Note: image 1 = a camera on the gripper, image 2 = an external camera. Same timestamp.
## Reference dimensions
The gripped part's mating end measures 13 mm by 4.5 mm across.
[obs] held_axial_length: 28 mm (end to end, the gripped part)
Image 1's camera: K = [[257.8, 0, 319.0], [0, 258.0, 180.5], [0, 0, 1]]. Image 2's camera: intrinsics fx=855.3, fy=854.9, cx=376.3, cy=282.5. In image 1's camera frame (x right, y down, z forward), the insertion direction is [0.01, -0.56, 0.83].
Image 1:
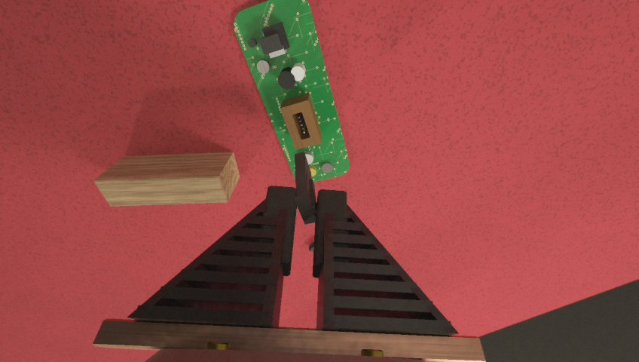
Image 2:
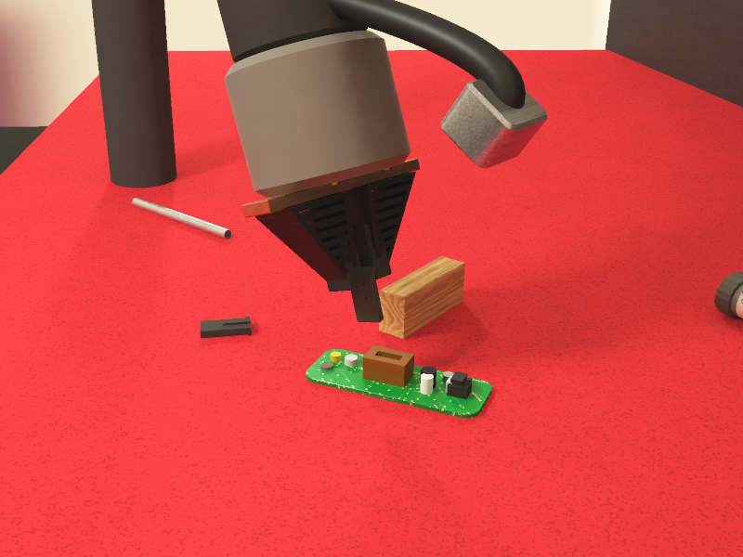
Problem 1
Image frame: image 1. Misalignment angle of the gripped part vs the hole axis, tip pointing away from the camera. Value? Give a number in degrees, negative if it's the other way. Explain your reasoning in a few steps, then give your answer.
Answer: If it were straight, the gripped part would be seen about 31° from end-on
It's seen about 41° from end-on
Its rear end leans 41 - 31 = 10° farther from the camera, so its tip points closer to the camera
Answer: -10
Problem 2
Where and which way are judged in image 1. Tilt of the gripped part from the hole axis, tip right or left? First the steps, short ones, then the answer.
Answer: Tip at (303, 163)
20 mm back along its center line: (305, 196)
If it were straight, that would be at (300, 190)
The difference has a component of 6.4 px right
At about 2.59 px/mm, that's 6.4 / 2.59 = 2.5 mm
Its rear end leans asin(2.5 / 20) = 7° that way, so its tip points left
Answer: Left
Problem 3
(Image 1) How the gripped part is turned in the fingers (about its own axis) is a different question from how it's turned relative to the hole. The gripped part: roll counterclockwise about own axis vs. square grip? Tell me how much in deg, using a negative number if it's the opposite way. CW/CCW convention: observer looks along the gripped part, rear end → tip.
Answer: 17
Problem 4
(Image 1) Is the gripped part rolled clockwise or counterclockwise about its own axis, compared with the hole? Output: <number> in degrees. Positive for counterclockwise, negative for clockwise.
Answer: -3
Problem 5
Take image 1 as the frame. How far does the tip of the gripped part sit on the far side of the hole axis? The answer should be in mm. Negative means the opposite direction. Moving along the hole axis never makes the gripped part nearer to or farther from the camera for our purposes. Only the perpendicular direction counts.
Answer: 10.5
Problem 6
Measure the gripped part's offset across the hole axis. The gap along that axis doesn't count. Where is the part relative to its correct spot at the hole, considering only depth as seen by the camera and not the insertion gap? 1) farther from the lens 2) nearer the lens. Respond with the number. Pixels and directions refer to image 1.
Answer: 1
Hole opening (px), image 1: (301, 126)
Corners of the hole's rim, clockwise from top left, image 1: (292, 114), (301, 111), (310, 137), (301, 139)
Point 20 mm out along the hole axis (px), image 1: (298, 145)
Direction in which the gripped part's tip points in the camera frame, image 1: [-0.09, -0.70, 0.71]
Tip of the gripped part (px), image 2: (370, 320)
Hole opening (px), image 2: (388, 355)
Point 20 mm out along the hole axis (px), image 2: (389, 319)
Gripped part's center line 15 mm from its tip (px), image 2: (364, 292)
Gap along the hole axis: 16.4 mm
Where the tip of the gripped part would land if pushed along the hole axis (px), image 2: (370, 349)
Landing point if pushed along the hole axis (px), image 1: (305, 146)
